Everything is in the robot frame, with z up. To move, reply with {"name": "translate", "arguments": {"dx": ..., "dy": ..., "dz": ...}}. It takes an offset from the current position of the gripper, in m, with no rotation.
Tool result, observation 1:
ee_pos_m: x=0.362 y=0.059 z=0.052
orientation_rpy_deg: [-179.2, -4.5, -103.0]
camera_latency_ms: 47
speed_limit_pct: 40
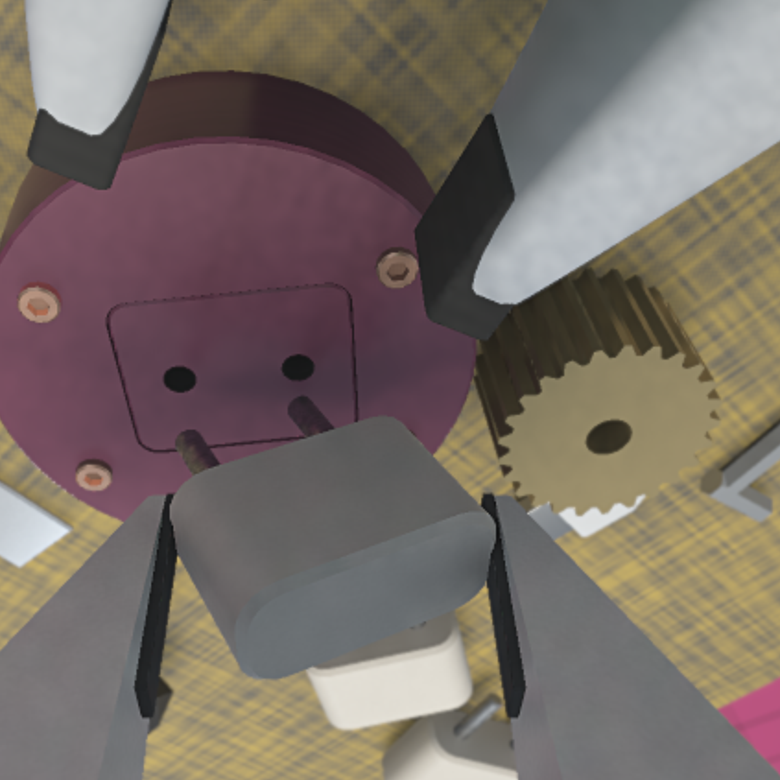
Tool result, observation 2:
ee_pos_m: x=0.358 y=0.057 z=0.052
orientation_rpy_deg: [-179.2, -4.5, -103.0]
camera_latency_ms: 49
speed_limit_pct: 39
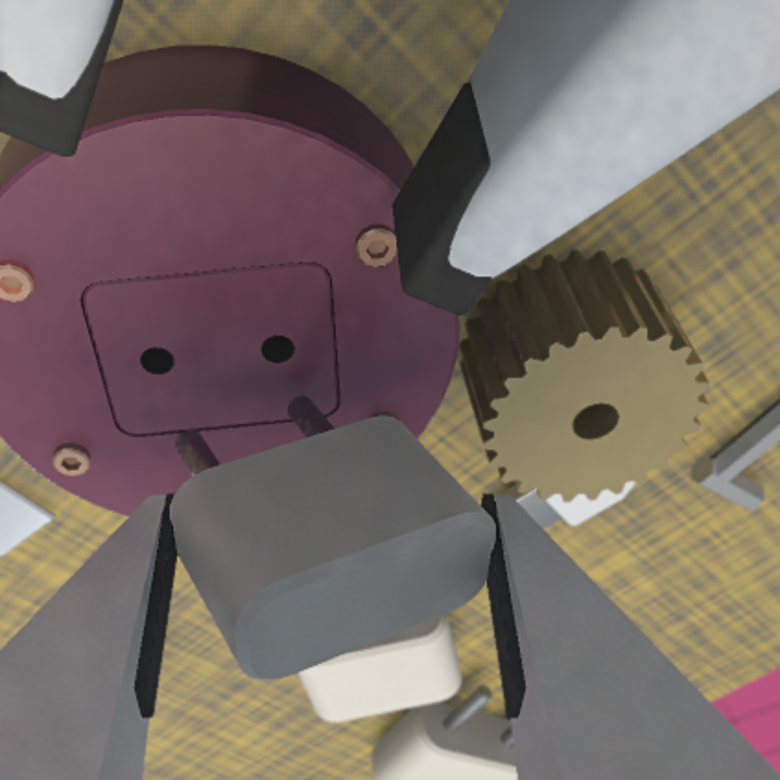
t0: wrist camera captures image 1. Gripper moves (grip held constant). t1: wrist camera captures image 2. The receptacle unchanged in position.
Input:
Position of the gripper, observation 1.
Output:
x=0.362 y=0.059 z=0.052
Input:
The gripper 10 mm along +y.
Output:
{"name": "translate", "arguments": {"dx": 0.000, "dy": 0.010, "dz": 0.000}}
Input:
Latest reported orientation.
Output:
[-179.2, -4.5, -103.0]
